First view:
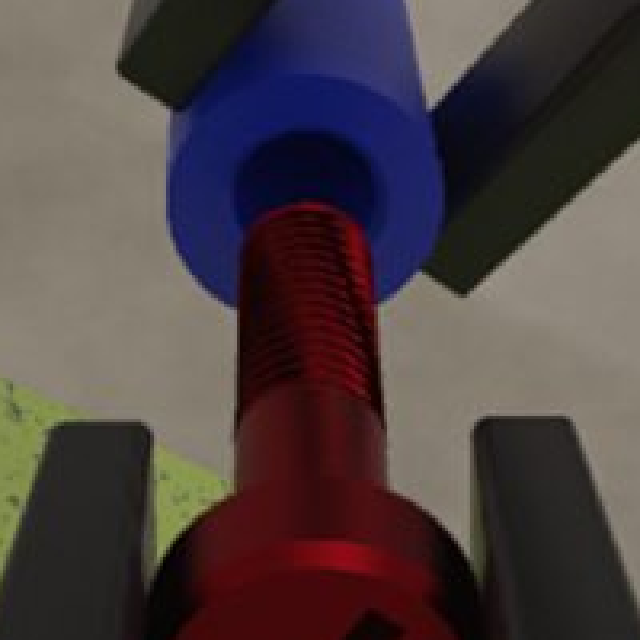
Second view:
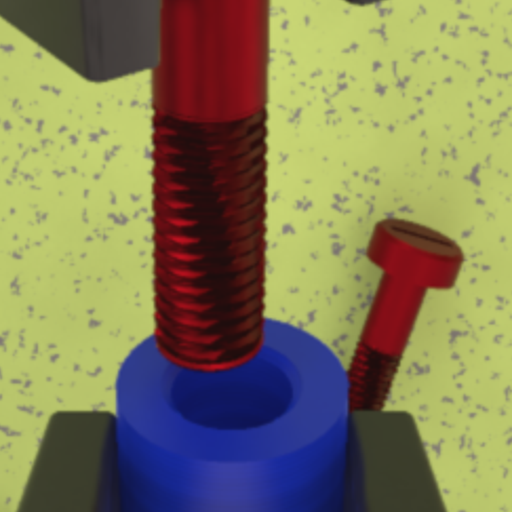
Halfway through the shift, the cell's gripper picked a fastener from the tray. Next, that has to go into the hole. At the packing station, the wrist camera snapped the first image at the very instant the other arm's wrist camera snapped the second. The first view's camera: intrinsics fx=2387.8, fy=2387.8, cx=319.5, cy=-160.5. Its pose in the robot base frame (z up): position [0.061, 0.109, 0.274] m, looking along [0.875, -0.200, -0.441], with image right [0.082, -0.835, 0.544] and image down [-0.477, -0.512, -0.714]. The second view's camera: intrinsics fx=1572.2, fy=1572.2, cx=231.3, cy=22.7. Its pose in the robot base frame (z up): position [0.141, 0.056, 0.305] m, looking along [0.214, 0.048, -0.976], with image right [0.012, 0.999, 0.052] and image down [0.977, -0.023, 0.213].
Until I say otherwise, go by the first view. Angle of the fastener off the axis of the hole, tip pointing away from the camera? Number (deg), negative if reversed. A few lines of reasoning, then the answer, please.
If it were straight, the fastener would be seen about 28° from end-on
It's seen about 29° from end-on
Its rear end leans 29 - 28 = 1° away from the camera, so its tip points toward the camera
So: -1
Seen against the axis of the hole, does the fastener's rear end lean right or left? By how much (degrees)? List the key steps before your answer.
Tip at (305, 259)
30 mm back along its center line: (311, 502)
If it were straight, that would be at (324, 491)
The difference has a component of 13.4 px left
At about 16.46 px/mm, that's 13.4 / 16.46 = 0.8 mm
Its rear end leans asin(0.8 / 30) = 2° that way, so its tip points right
So: 2° left
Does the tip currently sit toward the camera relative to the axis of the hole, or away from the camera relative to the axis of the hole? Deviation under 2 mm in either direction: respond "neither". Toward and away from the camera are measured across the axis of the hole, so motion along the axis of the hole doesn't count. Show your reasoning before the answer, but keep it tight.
The first view: tip at (305, 259), hole at (305, 202)
The second view: tip at (209, 342), hole at (231, 383)
Let g be the gap along the axis, d the offset away from the first view's camera, and s the offset to the right in the first view
s ≈ -0.3 mm
In the first view it looks 4.1 mm out along the axis: 0.44 g + 0.9 d = 4.1
In the second view it looks 3.6 mm out along the axis: 0.78 g + 0.47 d - 0.4 s = 3.6
Solving: g = 2.4 mm, d = 3.4 mm
So: Away
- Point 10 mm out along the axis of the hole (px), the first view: (310, 267)
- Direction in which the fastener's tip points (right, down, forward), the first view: [-0.02, -0.33, 0.95]
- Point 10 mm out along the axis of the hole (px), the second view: (231, 288)
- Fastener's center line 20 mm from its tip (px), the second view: (209, 141)
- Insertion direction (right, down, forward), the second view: [0.00, 0.90, 0.43]
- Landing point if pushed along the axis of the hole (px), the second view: (209, 363)
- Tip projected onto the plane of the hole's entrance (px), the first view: (304, 244)
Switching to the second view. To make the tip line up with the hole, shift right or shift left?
Right
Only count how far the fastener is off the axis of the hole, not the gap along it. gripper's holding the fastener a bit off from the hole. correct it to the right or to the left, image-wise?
to the right
